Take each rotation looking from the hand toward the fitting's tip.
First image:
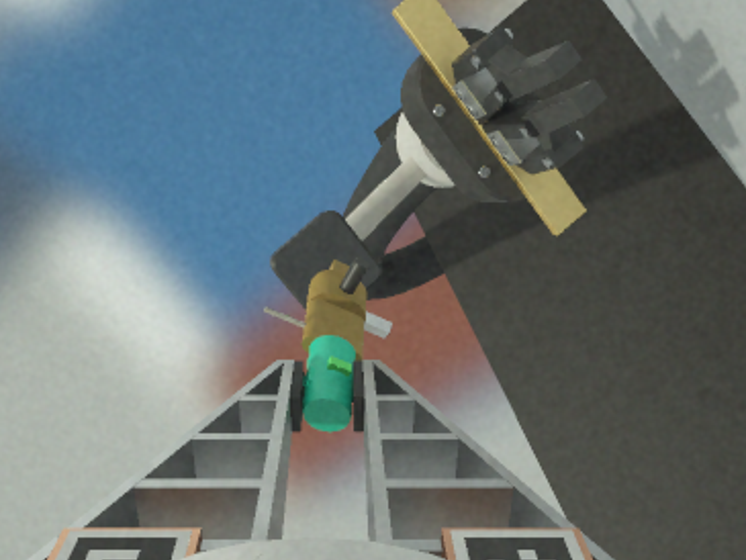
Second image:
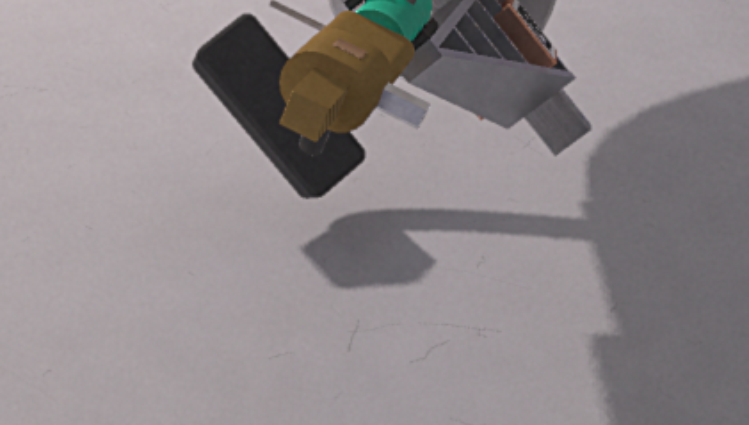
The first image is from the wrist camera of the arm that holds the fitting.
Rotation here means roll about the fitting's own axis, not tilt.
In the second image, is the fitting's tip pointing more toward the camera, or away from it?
toward

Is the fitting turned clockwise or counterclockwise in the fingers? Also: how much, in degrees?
26° clockwise
